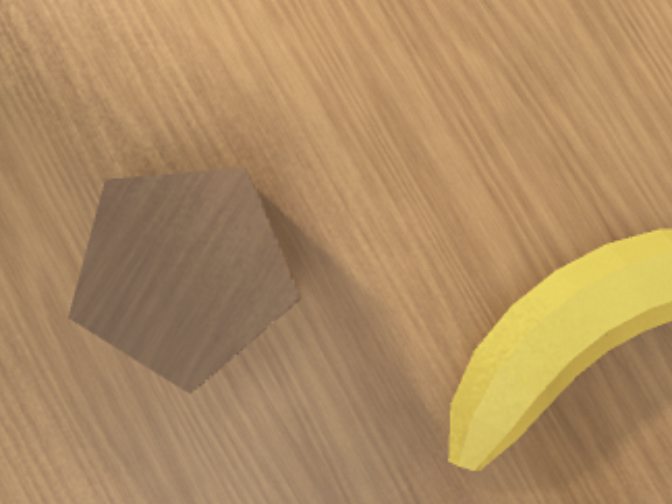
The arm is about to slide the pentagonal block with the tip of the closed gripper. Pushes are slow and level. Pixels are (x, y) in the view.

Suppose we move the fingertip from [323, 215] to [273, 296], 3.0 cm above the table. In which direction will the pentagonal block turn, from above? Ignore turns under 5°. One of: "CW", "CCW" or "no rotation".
CW

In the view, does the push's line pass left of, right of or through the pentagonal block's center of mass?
Right of it

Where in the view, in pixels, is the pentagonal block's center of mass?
[191, 272]

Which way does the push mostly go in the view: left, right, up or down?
down
